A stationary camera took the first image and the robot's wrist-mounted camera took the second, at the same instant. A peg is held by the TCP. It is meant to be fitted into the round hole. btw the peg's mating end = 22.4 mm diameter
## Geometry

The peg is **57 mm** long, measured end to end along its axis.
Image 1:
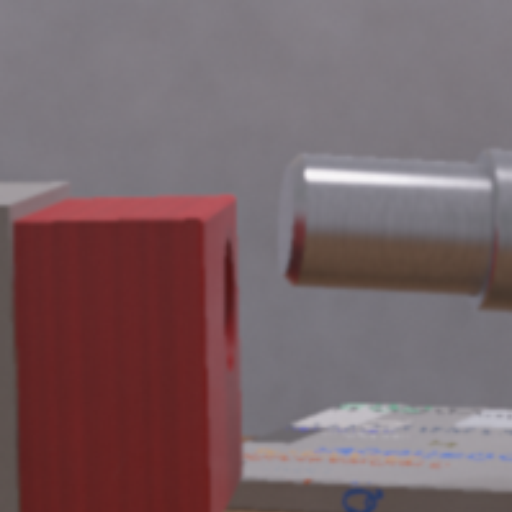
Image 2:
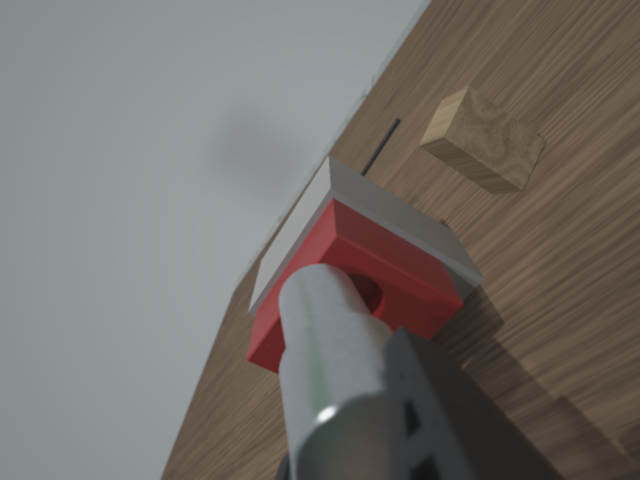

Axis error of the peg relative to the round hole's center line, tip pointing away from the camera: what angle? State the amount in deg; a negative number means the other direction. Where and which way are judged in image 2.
7

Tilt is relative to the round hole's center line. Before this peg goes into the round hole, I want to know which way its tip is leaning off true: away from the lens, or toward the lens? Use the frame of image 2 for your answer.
Away from the lens

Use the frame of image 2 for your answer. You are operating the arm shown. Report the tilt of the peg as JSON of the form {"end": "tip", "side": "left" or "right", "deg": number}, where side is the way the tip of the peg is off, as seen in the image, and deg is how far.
{"end": "tip", "side": "left", "deg": 11}

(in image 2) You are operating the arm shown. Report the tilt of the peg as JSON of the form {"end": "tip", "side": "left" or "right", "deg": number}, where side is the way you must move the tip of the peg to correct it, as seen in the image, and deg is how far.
{"end": "tip", "side": "right", "deg": 11}

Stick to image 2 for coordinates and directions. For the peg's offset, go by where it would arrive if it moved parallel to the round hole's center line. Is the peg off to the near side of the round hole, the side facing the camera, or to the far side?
near
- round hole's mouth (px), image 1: (229, 304)
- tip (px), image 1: (285, 219)
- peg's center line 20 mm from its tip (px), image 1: (404, 226)
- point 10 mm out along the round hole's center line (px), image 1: (289, 303)
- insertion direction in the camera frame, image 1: [-0.99, 0.02, 0.14]
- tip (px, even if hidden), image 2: (316, 296)
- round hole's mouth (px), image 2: (349, 303)
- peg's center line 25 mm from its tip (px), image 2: (334, 346)
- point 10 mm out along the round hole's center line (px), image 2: (351, 322)
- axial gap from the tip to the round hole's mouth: 9.5 mm
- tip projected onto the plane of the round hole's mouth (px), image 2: (316, 279)
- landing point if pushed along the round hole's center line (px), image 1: (228, 221)
